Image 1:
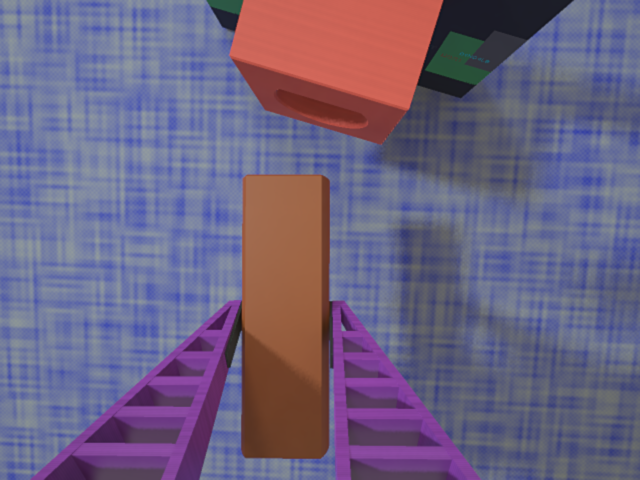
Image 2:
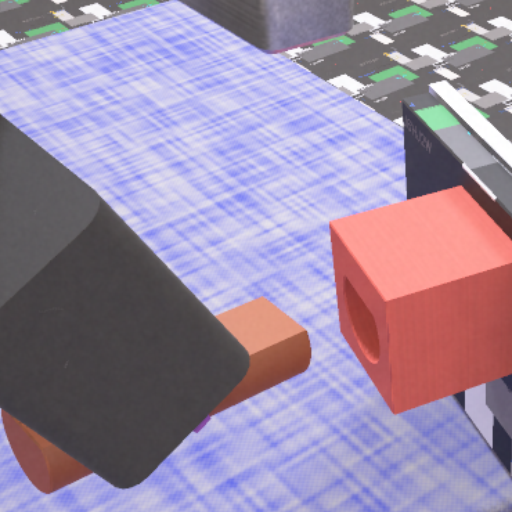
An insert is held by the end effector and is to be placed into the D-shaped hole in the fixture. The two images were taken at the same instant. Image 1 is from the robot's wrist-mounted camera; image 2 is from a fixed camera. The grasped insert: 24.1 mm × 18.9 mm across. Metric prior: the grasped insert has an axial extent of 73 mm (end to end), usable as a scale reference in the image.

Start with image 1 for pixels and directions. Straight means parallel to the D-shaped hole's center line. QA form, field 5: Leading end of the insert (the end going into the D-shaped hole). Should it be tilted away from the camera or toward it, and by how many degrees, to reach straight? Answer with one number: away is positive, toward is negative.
-8°

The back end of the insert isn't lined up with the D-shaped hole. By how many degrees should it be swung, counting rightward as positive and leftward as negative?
-16°

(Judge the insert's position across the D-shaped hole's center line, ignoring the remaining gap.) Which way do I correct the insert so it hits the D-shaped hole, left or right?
right

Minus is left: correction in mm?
3.8 mm
